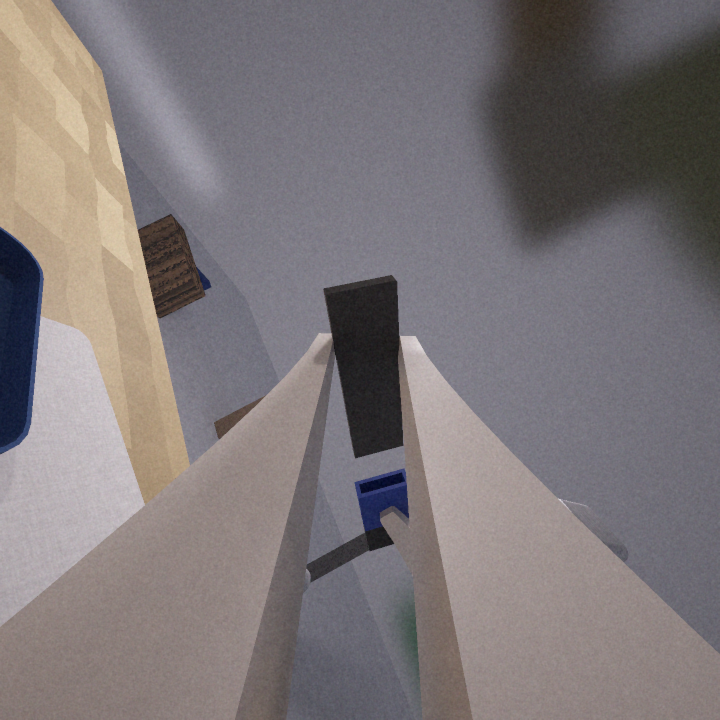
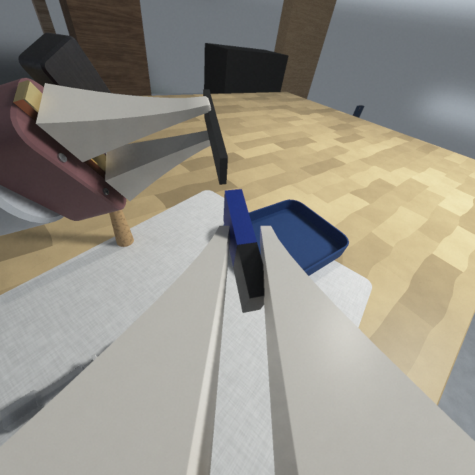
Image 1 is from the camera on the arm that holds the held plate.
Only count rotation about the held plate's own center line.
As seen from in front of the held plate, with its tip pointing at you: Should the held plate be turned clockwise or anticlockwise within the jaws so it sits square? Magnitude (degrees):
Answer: anticlockwise, 16°
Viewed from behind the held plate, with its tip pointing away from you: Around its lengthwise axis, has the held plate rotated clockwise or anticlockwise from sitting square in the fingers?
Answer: anticlockwise
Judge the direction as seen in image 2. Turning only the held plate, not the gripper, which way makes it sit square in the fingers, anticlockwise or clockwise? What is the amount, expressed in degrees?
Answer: anticlockwise, 16°
